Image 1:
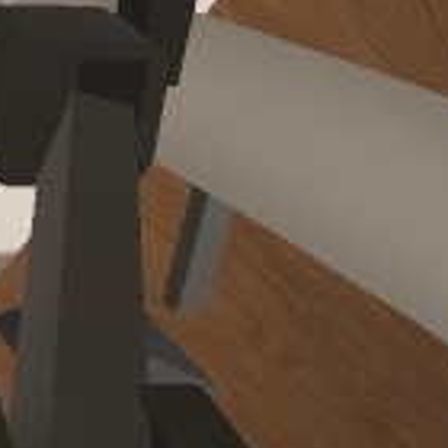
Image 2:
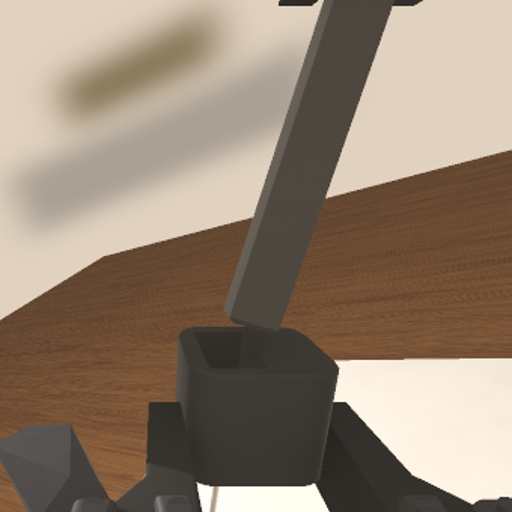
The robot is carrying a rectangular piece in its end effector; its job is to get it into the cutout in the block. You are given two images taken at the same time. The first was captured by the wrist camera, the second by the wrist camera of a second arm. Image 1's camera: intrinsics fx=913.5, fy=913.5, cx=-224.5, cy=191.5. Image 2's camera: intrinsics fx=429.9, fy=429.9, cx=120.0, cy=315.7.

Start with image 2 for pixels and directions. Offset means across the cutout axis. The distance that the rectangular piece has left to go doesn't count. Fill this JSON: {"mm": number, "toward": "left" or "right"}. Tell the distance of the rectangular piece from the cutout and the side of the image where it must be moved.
{"mm": 4.1, "toward": "left"}
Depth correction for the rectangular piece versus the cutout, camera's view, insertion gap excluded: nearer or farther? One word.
nearer
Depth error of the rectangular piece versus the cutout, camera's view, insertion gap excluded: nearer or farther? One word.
farther
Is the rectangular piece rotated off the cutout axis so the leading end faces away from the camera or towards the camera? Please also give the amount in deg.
13 degrees towards
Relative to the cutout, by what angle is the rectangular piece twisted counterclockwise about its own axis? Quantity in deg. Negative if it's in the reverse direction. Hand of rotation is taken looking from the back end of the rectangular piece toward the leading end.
-11
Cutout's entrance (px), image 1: (106, 114)
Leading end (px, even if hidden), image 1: (84, 141)
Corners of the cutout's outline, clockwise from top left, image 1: (80, 59), (150, 59), (131, 167), (64, 166)
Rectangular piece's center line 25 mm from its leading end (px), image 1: (80, 212)
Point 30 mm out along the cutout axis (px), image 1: (162, 175)
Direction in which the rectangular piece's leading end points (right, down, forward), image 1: [0.29, -0.53, 0.80]
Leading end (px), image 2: (246, 322)
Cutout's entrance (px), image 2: (227, 348)
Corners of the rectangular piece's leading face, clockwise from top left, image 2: (227, 313), (259, 323), (270, 334), (232, 322)
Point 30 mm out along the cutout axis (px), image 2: (238, 224)
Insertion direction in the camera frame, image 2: [0.00, 0.95, 0.32]
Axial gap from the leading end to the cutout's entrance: 5.3 mm
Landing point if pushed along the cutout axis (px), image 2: (244, 342)
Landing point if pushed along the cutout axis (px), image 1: (76, 131)
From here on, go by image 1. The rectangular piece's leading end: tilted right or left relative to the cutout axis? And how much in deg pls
16 degrees right
